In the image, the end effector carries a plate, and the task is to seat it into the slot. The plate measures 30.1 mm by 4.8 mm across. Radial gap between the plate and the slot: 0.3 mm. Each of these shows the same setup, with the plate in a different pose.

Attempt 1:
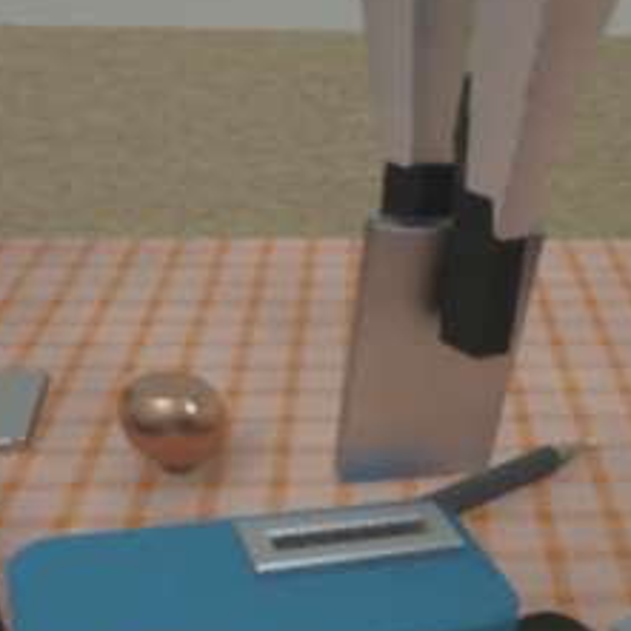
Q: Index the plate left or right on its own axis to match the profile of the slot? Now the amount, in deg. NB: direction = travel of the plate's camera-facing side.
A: 1 degree right

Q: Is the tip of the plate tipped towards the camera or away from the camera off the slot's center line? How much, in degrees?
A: 5 degrees away

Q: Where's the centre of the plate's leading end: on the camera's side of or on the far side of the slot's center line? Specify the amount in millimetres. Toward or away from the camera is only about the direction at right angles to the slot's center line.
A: 4.9 mm to the far side
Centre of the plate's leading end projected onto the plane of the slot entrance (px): (404, 524)

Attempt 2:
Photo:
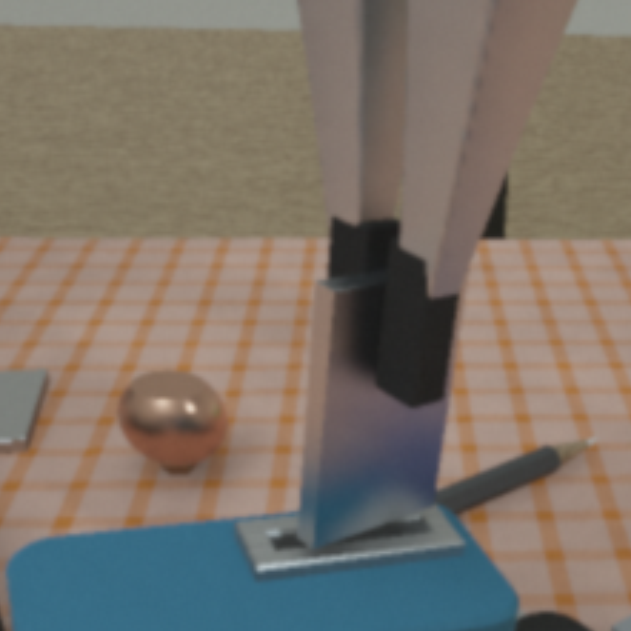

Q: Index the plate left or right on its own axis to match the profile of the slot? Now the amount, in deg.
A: 19 degrees left

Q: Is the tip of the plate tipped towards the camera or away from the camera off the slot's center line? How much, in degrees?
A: 0 degrees

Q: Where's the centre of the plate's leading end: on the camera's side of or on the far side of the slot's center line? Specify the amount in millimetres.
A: 1.5 mm to the far side
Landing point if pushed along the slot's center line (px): (367, 529)

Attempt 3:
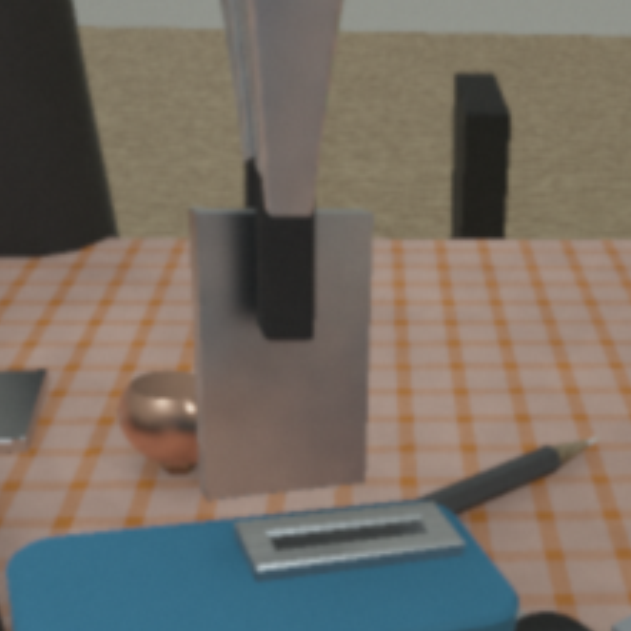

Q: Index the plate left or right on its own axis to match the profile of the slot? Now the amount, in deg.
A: 2 degrees left

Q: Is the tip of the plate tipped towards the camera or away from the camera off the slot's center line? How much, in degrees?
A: 9 degrees towards

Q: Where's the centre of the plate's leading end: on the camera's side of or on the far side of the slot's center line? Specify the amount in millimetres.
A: 1.5 mm to the camera's side
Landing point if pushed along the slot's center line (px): (282, 529)

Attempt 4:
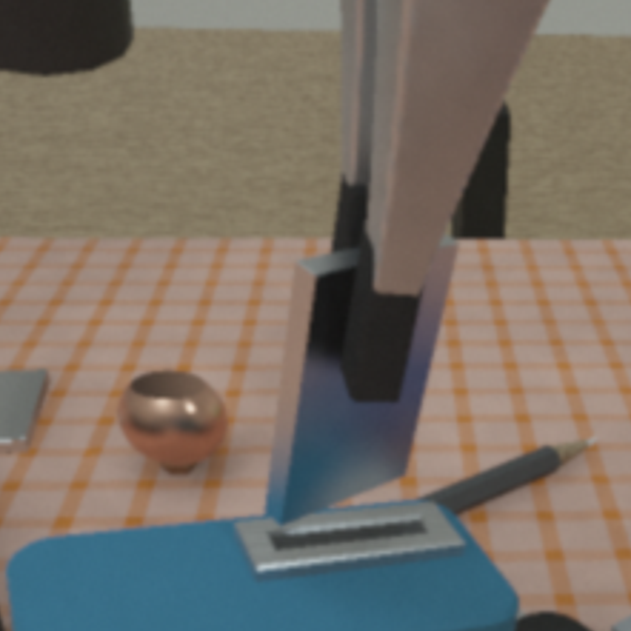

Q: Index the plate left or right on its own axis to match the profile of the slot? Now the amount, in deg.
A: 21 degrees left

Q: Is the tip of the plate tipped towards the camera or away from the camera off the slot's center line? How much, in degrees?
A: 8 degrees away

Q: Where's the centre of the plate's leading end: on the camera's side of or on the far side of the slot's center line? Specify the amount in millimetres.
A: 1.4 mm to the camera's side
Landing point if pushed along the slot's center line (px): (333, 533)

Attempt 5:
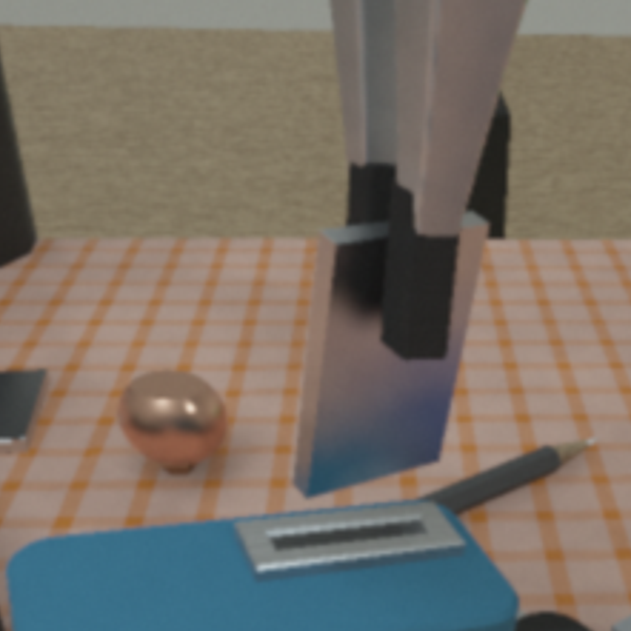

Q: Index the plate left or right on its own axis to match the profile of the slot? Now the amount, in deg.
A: 14 degrees left

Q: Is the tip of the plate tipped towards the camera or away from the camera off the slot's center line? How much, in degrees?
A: 6 degrees away

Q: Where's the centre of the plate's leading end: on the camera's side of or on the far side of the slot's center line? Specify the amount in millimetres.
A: 3.2 mm to the far side
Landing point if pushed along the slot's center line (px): (363, 524)
